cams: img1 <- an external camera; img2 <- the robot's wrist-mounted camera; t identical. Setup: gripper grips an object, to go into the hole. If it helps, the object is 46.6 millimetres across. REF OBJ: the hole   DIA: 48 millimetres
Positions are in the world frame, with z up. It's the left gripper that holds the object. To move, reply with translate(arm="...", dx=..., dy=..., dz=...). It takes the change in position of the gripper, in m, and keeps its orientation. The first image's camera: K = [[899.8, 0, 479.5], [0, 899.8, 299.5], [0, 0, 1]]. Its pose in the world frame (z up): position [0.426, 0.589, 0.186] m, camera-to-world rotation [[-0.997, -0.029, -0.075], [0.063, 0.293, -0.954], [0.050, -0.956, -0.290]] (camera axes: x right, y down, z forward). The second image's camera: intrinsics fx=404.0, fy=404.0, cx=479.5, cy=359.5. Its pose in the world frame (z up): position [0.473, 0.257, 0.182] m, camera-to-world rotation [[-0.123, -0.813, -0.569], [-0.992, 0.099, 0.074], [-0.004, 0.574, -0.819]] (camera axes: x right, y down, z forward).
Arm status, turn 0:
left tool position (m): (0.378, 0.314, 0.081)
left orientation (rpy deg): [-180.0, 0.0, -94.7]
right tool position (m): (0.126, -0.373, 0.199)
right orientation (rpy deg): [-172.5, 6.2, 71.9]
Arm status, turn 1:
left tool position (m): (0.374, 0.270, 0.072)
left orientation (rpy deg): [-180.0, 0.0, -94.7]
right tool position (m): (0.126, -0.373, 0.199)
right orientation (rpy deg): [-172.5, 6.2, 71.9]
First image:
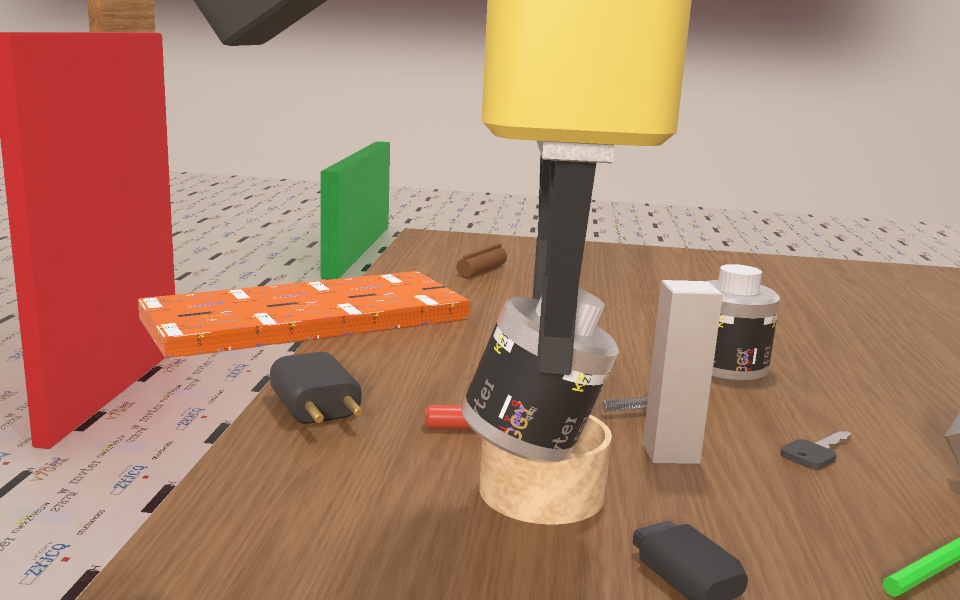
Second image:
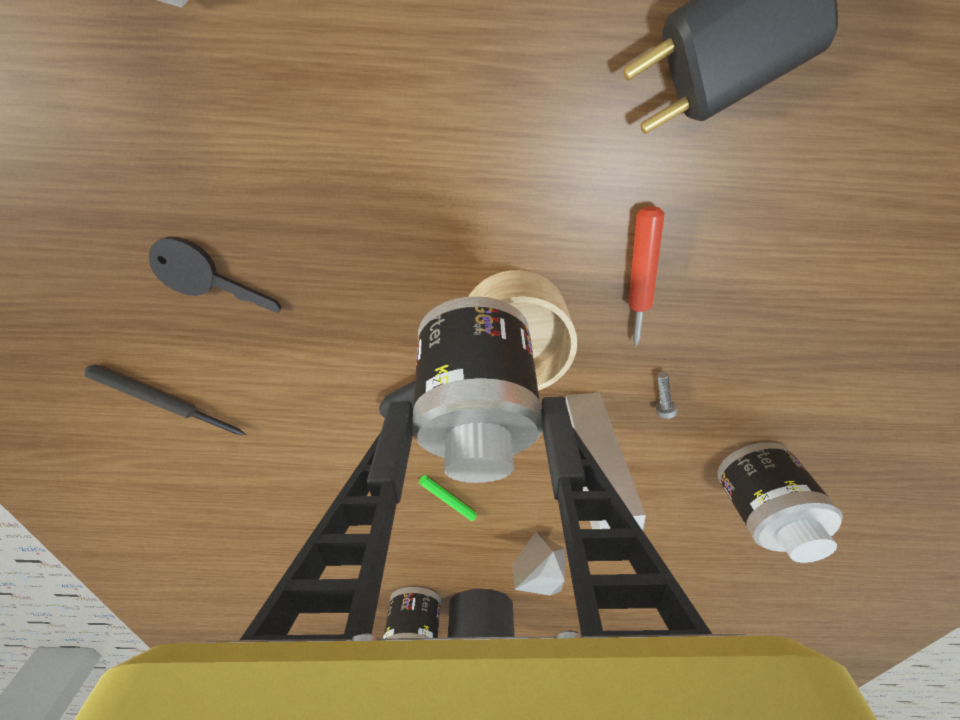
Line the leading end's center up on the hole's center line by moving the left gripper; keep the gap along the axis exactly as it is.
translate(arm="left", dx=-0.016, dy=-0.018, dz=0.000)

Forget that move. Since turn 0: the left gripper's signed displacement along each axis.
(-0.004, -0.044, -0.009)
